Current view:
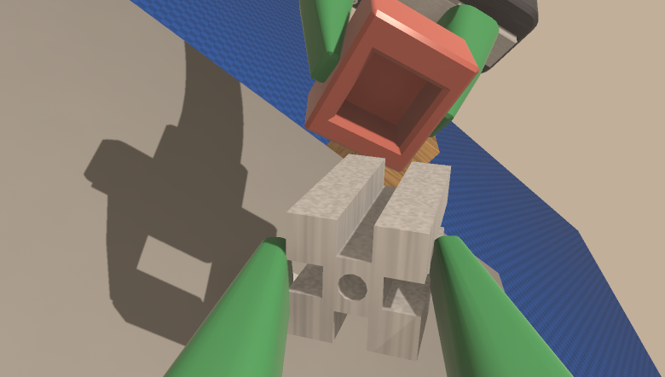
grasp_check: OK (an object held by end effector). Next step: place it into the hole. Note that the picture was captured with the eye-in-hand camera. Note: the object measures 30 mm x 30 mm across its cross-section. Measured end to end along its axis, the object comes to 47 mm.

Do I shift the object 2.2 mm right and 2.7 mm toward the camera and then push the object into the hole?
No. Swing the object's rear end 13° right and 21° away from the camera, pivoting on its tip. Twist it 30° clockwise, as seen from its rear end. Then make that move, and push it straight in.

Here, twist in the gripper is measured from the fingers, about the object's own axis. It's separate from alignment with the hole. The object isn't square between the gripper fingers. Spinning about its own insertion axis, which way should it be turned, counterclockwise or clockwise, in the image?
counterclockwise

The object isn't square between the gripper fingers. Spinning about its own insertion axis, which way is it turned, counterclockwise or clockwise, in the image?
clockwise
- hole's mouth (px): [388, 105]
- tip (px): [395, 207]
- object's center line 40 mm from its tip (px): [360, 271]
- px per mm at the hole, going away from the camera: 2.3
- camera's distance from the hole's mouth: 19.5 cm
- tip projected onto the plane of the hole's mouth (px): [383, 112]
